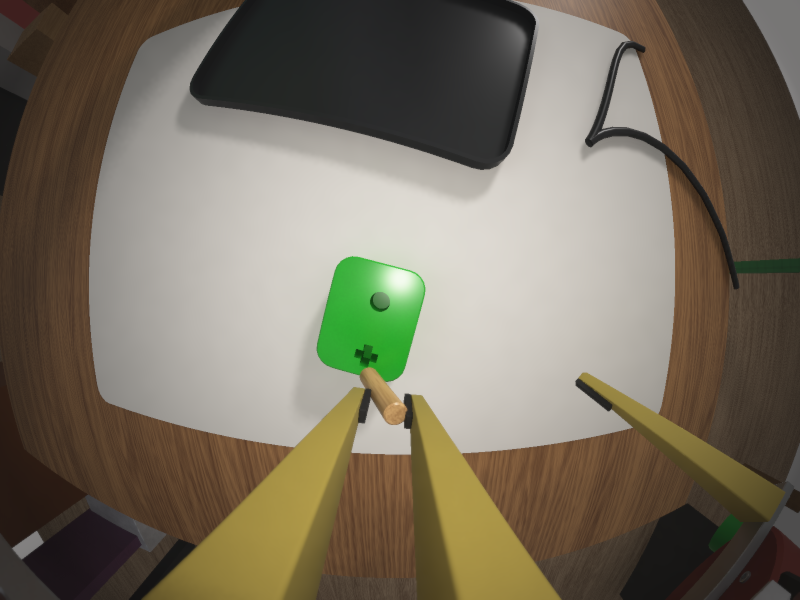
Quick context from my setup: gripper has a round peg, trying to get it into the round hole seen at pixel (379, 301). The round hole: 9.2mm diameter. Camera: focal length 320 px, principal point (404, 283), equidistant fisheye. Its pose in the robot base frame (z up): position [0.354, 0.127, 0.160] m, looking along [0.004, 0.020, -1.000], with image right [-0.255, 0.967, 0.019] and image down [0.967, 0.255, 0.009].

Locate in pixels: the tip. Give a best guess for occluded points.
(368, 376)

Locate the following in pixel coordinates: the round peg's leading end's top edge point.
(368, 368)

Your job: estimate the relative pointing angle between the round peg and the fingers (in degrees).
17

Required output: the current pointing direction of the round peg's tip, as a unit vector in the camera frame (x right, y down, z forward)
[-0.32, -0.03, 0.95]

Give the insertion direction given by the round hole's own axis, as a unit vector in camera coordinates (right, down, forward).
[-0.02, -0.01, 1.00]

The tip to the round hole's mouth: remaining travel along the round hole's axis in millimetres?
Hard to tell from nearly end-on: probably 0 to 5 mm. A side view would help.

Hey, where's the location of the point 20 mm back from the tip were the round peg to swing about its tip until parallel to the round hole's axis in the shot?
(364, 390)

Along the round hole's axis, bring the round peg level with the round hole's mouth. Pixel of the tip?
(369, 374)

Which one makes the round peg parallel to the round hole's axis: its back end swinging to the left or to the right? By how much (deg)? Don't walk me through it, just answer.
17° left

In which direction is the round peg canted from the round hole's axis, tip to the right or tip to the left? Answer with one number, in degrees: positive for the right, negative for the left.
-17

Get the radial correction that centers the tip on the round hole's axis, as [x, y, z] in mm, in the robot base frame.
[-34.6, -3.5, 0.0]

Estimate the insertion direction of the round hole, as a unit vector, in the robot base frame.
[0.00, 0.00, -1.00]

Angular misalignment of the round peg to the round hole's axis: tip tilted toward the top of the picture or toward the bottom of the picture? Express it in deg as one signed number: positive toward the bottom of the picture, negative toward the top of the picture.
-2

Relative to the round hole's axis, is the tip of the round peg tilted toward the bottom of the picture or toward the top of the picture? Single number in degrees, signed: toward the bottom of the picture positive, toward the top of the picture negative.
-2

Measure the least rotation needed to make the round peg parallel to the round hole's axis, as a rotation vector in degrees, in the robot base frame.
[17, 3, 0]

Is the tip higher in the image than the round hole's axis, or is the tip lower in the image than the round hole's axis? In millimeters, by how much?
34.4 mm lower

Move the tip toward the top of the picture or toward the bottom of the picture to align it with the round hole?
Up

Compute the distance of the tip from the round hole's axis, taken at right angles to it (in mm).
34.8
